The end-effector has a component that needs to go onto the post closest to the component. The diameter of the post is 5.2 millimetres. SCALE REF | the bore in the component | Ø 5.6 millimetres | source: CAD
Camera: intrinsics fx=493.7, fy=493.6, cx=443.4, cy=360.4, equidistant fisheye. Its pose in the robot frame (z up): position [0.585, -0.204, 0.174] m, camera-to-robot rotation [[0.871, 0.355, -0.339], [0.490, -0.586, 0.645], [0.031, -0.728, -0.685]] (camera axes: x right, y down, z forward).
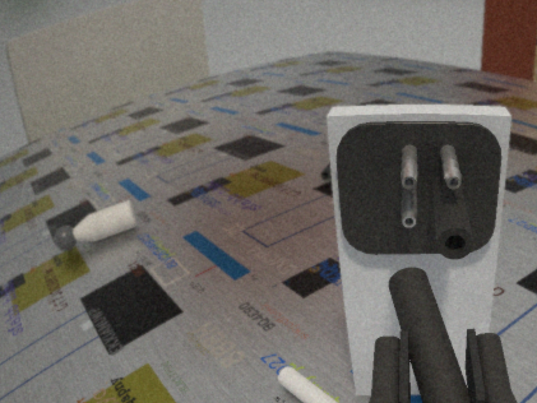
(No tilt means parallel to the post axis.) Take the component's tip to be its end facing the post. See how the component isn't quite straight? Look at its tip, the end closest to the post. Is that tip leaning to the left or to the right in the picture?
Left
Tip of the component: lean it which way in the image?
Right
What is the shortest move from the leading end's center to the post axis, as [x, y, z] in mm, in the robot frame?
[0.3, 0.2, 2.1]
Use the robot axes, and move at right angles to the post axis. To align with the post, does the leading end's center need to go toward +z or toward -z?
+z
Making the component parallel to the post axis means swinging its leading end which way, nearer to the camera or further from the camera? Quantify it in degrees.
13.6° further
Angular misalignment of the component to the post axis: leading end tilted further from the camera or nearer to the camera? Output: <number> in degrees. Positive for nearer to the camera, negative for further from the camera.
13.6
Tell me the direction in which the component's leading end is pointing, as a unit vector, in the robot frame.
[-0.70, 0.67, 0.23]
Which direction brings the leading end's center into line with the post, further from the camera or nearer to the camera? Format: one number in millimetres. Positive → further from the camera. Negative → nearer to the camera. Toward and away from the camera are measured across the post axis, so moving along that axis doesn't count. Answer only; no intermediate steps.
-2.1
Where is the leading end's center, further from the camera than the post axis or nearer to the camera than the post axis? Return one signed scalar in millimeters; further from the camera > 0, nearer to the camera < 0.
2.1
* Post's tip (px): [409, 221]
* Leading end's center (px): [407, 280]
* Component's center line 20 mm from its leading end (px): [428, 344]
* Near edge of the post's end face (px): [409, 215]
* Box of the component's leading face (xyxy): [388, 266, 426, 294]
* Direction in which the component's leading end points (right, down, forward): [-0.28, -0.81, 0.51]
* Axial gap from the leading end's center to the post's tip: 28.1 mm
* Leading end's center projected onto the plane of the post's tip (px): [408, 228]
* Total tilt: 19.1°
